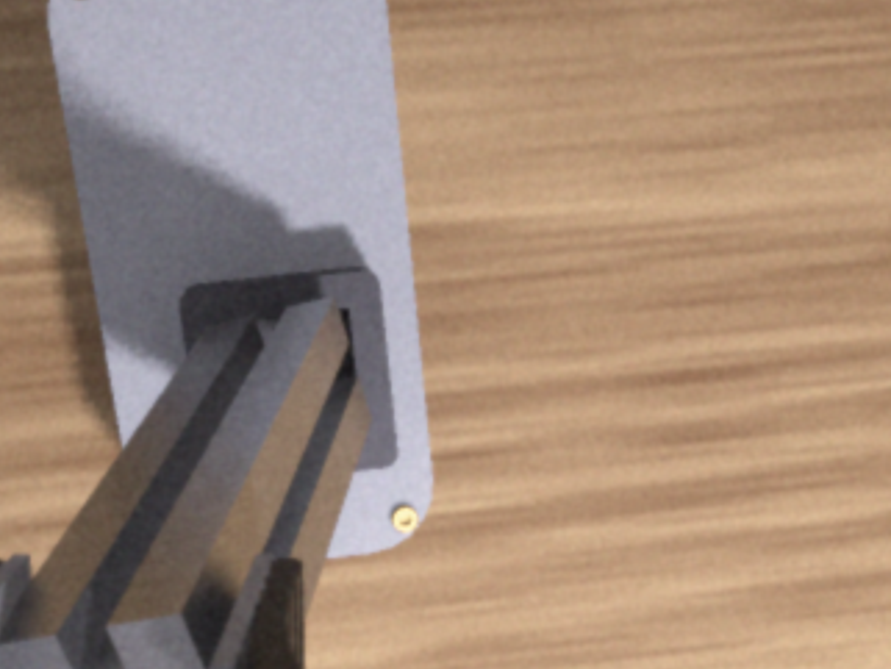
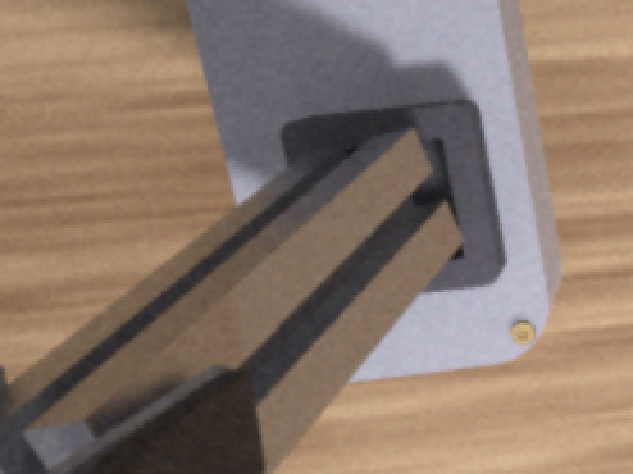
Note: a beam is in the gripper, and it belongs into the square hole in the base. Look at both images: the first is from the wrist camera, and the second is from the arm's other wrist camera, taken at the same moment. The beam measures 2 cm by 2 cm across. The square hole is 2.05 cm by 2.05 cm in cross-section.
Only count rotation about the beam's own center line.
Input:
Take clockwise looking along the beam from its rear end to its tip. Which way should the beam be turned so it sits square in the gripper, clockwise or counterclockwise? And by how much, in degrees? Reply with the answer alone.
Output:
Clockwise, 15.0°
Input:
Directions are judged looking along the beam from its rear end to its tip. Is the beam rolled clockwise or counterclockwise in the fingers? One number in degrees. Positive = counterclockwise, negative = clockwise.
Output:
15.0
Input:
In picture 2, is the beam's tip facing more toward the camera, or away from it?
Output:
Away
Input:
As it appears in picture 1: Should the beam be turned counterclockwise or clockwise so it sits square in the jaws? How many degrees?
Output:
Clockwise, 15.0°
